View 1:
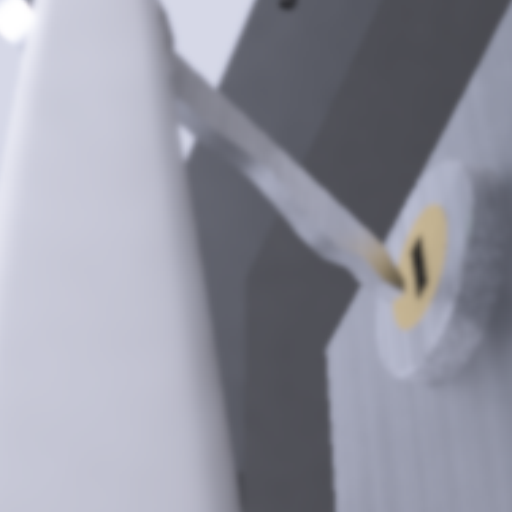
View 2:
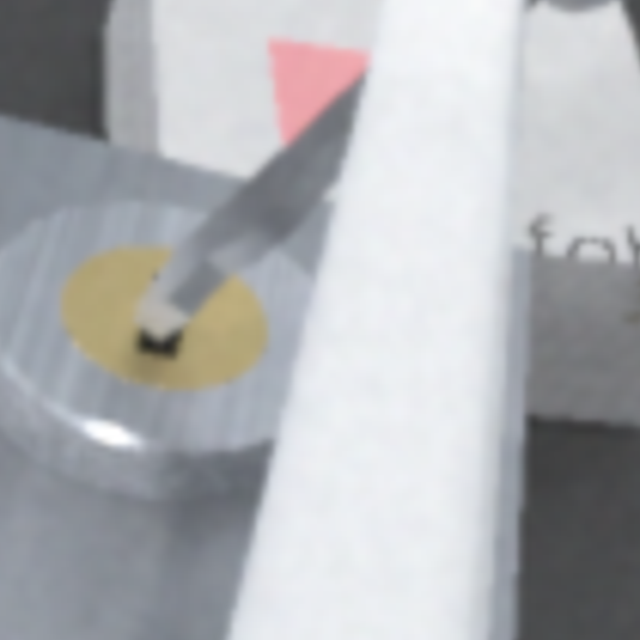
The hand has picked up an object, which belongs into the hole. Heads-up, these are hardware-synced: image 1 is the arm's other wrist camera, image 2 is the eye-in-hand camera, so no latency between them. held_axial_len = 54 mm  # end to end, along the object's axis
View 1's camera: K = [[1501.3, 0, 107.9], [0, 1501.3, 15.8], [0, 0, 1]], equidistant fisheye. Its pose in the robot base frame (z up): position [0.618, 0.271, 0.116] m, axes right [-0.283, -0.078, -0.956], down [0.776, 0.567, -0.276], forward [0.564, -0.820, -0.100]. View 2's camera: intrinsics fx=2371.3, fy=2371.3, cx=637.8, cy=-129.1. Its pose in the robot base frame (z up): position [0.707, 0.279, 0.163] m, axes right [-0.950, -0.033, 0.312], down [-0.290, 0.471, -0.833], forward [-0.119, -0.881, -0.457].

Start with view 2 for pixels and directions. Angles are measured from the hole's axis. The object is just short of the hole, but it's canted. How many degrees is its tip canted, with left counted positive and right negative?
+26.8°
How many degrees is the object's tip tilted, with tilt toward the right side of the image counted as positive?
-26.8°
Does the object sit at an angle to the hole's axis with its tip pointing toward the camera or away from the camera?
Toward
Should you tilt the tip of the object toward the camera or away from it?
away
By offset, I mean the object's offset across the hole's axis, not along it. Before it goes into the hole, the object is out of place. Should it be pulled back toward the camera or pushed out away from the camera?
Pushed out
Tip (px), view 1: (397, 291)
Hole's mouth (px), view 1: (419, 266)
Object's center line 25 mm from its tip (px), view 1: (217, 126)
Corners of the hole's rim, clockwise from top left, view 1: (421, 232), (428, 282), (417, 301), (410, 251)
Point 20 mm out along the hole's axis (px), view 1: (226, 216)
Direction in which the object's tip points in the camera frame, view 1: [0.71, 0.66, 0.24]
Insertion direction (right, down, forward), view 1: [0.96, 0.28, 0.10]
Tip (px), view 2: (149, 320)
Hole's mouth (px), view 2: (165, 315)
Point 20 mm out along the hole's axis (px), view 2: (242, 53)
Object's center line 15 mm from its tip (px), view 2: (319, 159)
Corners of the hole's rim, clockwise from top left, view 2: (154, 272), (195, 282), (176, 361), (133, 351)
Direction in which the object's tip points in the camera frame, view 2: [-0.71, 0.66, 0.25]
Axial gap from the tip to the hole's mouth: 2 mm
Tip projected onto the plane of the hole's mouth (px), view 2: (140, 349)
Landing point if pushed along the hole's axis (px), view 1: (419, 297)
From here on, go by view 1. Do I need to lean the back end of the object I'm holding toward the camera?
No.
